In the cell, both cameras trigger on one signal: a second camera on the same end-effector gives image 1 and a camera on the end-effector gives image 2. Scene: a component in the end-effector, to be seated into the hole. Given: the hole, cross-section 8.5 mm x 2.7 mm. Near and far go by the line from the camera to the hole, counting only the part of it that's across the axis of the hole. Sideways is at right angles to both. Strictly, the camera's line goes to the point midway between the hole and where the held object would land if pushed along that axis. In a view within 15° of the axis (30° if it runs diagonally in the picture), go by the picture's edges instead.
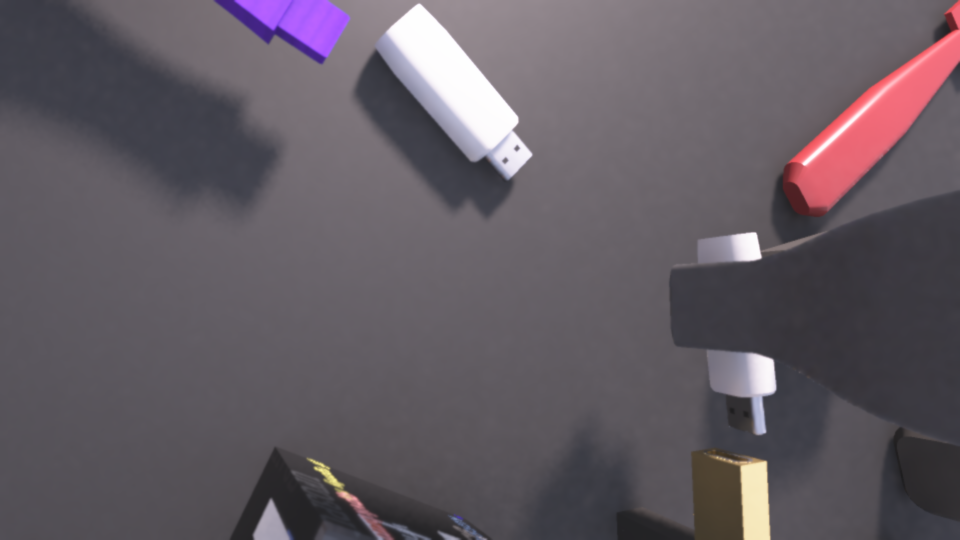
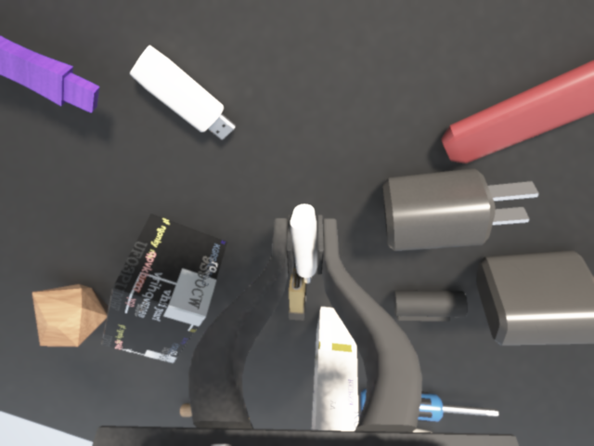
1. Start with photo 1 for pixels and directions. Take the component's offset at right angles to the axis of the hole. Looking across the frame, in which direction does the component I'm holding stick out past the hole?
To the right.

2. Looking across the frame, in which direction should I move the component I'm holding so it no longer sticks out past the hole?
To the left.

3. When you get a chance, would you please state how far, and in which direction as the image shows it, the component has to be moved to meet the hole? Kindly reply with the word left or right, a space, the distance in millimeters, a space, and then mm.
left 3.4 mm

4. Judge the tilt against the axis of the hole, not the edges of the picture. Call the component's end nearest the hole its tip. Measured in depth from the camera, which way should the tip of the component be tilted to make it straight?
Toward the camera

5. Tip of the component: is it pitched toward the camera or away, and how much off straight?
Away, 3°

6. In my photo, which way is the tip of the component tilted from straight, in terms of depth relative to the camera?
Away from the camera

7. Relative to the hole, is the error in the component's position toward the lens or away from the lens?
Away from the lens

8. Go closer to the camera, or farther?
Closer.

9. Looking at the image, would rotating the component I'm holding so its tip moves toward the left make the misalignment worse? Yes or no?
No

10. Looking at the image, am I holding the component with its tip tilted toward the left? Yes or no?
No

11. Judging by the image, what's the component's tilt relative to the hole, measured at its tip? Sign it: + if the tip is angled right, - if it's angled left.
3°
